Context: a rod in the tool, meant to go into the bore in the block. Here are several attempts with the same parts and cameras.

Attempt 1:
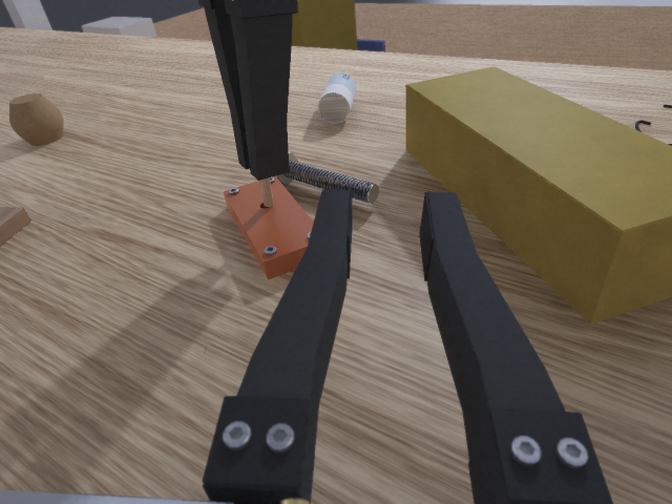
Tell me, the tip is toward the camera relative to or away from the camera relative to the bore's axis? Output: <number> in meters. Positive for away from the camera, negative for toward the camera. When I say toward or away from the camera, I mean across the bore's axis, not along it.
-0.001

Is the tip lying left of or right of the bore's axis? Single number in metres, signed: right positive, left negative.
0.002

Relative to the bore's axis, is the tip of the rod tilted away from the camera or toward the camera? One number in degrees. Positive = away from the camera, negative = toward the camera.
6

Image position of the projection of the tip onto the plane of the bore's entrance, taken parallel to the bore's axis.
(269, 205)

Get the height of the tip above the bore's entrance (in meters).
0.000 m

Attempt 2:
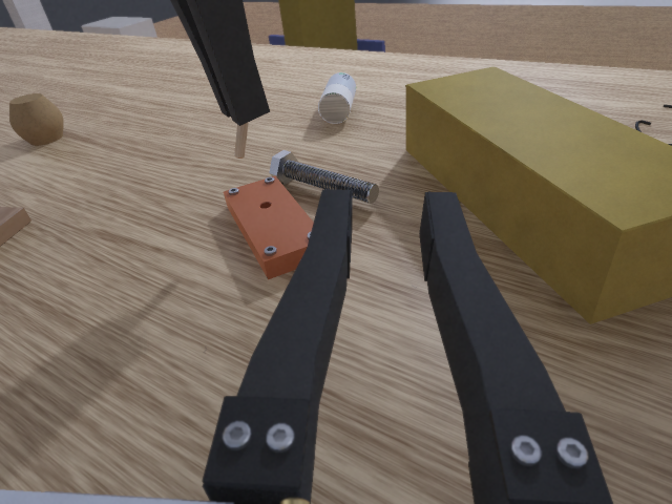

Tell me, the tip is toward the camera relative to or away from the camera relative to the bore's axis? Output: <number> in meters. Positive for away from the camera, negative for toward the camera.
0.009

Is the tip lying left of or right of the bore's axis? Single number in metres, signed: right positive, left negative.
-0.008

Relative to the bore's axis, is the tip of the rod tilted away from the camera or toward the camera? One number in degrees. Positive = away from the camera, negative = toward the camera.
-6

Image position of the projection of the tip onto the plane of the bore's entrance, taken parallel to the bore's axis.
(249, 200)

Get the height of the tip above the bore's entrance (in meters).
0.028 m

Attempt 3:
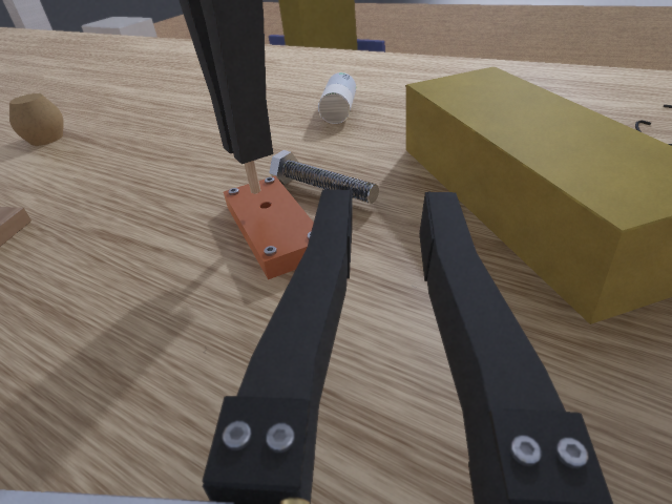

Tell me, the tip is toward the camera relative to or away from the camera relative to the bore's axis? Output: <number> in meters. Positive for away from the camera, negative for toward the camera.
-0.001

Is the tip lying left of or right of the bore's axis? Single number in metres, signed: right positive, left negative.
-0.003

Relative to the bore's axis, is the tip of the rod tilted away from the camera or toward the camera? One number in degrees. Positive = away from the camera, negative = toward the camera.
0

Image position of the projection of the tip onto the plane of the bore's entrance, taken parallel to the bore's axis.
(259, 207)

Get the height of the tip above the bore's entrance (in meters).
0.010 m

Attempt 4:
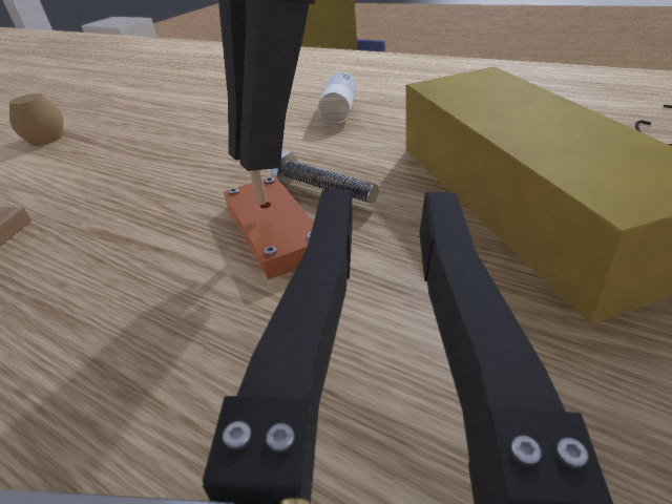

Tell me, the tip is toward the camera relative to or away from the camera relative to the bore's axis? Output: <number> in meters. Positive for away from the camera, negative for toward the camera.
-0.009

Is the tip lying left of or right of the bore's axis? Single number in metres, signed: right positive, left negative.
-0.001

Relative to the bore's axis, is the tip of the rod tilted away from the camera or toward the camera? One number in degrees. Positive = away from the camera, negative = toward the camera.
-3

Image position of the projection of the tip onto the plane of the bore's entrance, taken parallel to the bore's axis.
(264, 213)

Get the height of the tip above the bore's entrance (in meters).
0.007 m

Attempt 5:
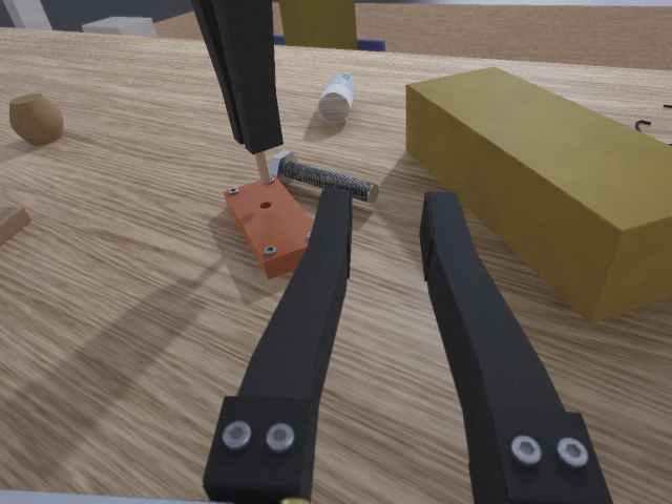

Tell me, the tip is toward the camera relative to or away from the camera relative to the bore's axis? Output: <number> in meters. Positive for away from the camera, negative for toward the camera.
0.005

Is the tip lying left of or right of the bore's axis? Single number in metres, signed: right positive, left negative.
0.003

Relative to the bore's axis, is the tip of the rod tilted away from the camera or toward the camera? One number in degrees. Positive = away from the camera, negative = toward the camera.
-2

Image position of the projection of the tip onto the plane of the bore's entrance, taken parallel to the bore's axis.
(269, 199)

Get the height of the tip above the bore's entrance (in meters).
0.011 m

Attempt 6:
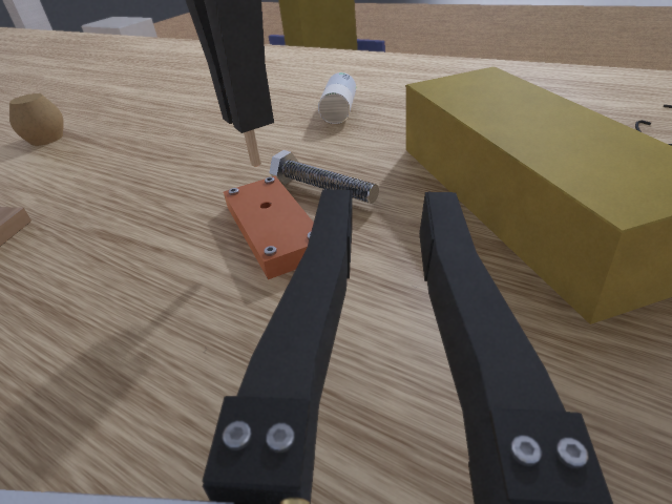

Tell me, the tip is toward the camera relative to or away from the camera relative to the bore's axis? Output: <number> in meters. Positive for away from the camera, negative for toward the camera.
0.000

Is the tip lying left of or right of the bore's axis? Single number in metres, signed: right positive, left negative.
0.000

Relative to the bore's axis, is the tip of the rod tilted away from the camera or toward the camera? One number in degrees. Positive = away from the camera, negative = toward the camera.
0

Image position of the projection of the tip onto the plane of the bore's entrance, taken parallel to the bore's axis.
(265, 205)

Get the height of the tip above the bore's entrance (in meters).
0.025 m
